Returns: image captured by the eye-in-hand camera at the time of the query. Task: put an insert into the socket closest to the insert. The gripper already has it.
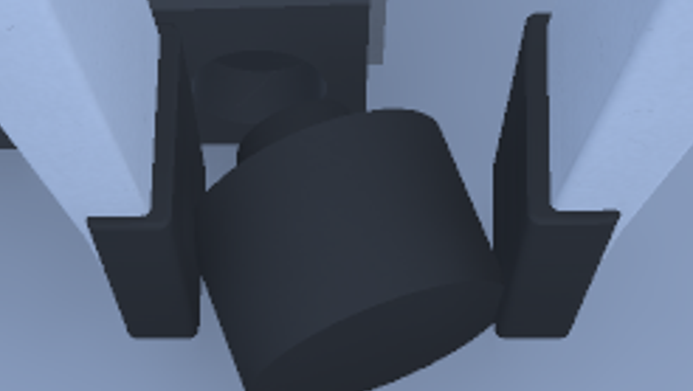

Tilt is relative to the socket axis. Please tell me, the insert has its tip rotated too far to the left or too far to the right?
Too far to the left.

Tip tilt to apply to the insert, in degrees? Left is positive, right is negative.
-21.5°

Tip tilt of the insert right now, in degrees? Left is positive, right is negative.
+21.5°

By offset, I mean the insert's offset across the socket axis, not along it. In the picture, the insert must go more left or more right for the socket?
More left

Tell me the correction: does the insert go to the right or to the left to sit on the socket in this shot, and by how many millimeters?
To the left, 4 millimeters

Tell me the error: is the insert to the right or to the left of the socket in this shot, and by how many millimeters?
To the right, 4 millimeters

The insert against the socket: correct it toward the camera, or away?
toward the camera

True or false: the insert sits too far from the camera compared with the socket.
True

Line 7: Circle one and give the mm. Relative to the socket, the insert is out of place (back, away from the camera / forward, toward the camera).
Back, away from the camera, 2 mm
